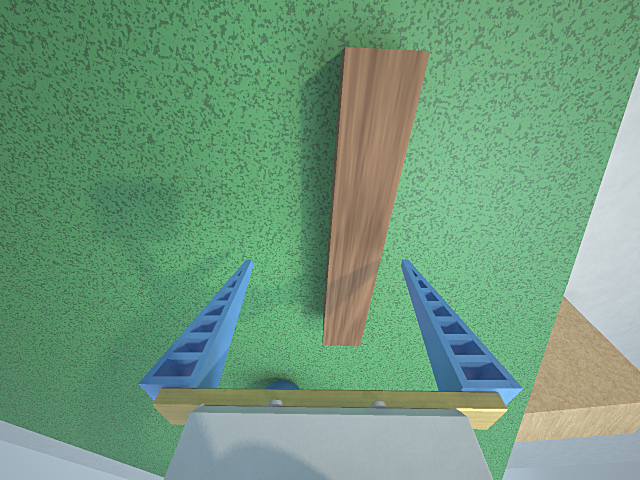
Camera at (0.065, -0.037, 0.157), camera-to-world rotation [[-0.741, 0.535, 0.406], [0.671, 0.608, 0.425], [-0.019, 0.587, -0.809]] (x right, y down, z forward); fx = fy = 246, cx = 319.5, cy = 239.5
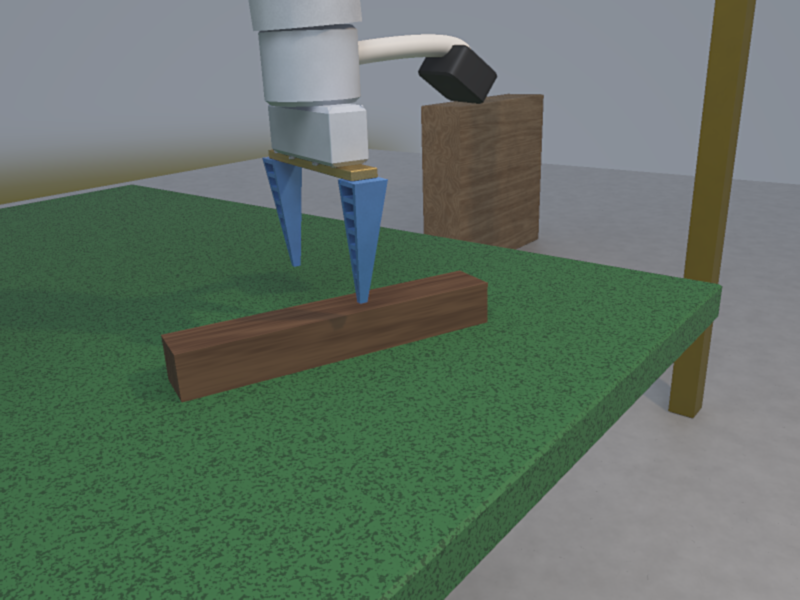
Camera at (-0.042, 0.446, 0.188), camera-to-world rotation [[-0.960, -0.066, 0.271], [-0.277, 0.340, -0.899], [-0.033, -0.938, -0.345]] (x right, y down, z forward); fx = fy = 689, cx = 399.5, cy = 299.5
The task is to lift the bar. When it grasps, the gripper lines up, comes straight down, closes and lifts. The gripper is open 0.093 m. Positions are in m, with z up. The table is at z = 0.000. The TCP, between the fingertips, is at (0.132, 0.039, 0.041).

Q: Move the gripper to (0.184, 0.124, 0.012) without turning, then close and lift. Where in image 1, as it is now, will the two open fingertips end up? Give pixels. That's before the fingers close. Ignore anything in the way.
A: (294, 319) and (392, 320)

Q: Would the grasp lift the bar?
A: Yes

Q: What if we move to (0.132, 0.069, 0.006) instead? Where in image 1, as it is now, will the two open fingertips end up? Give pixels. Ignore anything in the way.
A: (292, 254) and (410, 254)

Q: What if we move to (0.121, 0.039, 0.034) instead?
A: (265, 246) and (413, 246)
